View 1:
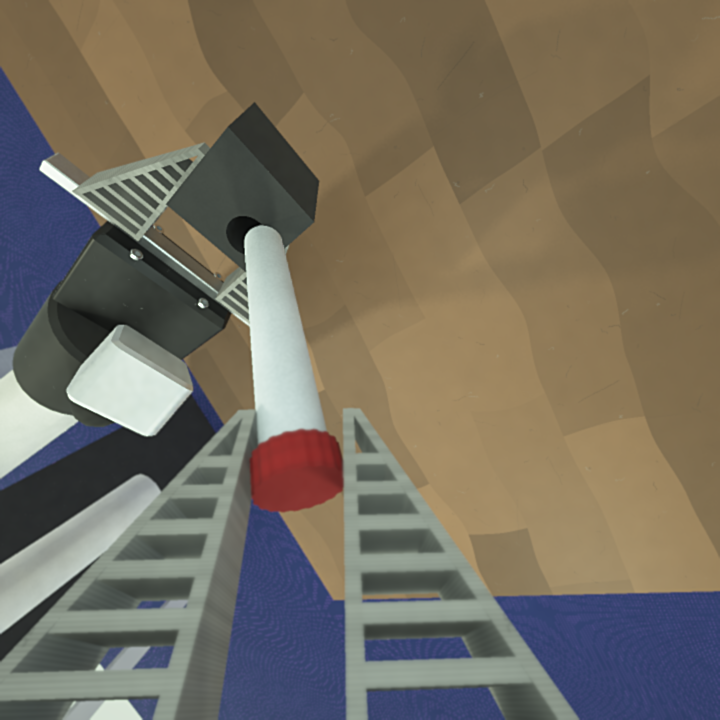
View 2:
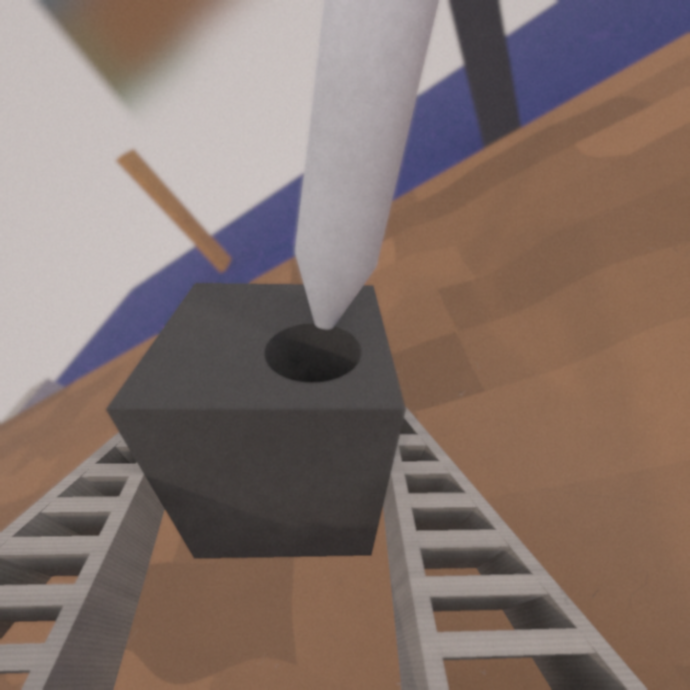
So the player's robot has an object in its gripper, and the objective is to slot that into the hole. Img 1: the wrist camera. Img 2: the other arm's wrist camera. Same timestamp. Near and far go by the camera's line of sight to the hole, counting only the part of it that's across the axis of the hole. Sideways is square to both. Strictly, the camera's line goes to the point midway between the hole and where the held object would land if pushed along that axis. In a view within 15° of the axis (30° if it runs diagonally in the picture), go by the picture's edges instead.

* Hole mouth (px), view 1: (247, 236)
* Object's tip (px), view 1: (261, 229)
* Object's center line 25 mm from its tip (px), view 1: (266, 262)
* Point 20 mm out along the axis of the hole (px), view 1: (236, 261)
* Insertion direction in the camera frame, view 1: [-0.02, -0.71, 0.71]
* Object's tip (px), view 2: (324, 325)
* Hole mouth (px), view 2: (313, 349)
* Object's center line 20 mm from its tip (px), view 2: (345, 204)
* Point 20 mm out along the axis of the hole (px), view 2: (311, 224)
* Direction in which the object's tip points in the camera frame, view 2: [-0.18, 0.87, 0.46]
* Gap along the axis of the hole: 0.5 mm
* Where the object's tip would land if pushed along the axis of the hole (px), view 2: (324, 327)
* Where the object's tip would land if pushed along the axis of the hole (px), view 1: (261, 229)
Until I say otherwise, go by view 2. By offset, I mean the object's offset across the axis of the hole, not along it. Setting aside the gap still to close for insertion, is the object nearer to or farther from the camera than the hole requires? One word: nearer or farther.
farther
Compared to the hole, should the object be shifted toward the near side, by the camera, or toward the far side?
Toward the near side, 6.5 mm.
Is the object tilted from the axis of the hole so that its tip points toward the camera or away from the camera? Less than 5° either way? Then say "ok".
Toward
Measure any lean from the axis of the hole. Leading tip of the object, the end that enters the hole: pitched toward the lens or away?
Toward the lens
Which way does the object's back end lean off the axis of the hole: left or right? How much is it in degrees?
Right, 9°
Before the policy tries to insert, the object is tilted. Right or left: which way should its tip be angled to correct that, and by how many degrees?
Right, 9 degrees
